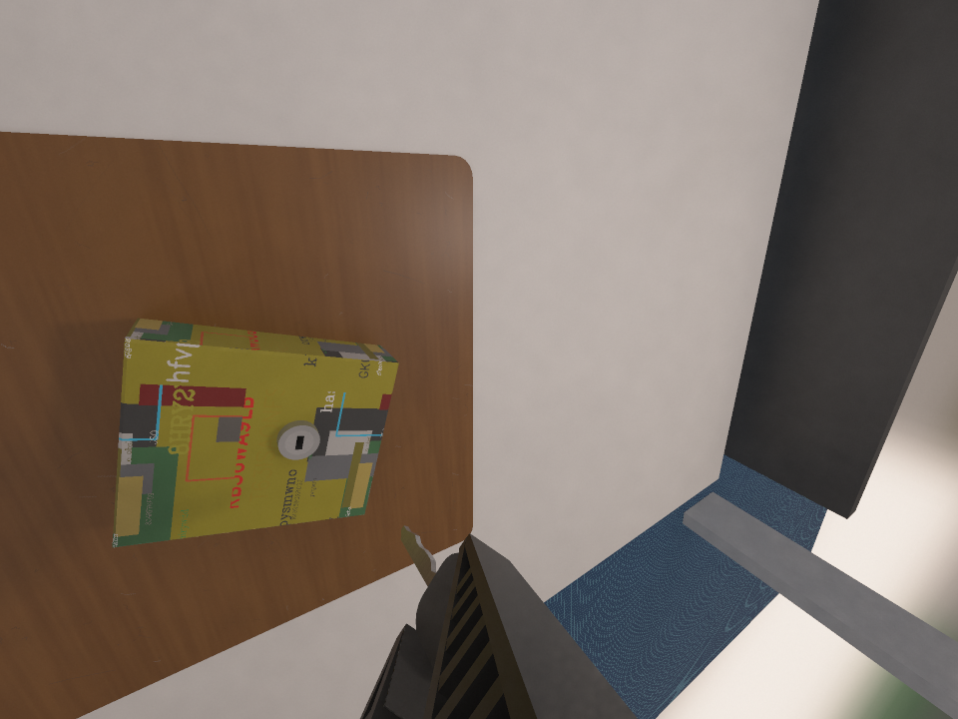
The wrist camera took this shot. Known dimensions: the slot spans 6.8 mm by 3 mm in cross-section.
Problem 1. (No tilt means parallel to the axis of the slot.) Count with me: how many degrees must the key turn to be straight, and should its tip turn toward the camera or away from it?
2.6 degrees, toward the camera.
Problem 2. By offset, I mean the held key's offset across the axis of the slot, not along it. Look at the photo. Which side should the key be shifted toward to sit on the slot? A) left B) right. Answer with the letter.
A
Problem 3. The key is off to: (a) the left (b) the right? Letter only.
b
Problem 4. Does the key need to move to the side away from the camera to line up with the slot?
No
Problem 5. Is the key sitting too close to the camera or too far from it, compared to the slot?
Too far
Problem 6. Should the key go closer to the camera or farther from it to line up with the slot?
Closer
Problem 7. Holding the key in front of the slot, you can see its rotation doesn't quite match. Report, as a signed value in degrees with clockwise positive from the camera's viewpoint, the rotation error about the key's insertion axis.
+22.5 degrees
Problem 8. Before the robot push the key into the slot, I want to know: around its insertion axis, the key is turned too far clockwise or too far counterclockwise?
Too far clockwise
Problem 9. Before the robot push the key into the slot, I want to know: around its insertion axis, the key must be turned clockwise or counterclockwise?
Counterclockwise
